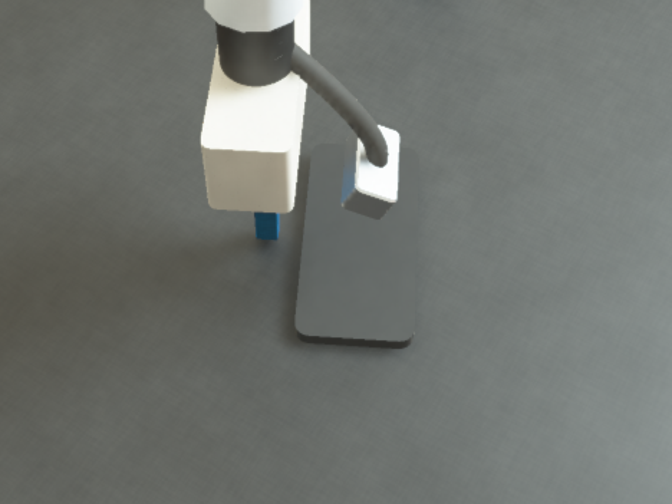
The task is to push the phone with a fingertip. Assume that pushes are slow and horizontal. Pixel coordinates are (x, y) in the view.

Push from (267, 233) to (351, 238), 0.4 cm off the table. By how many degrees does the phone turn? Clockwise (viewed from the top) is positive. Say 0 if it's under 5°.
0
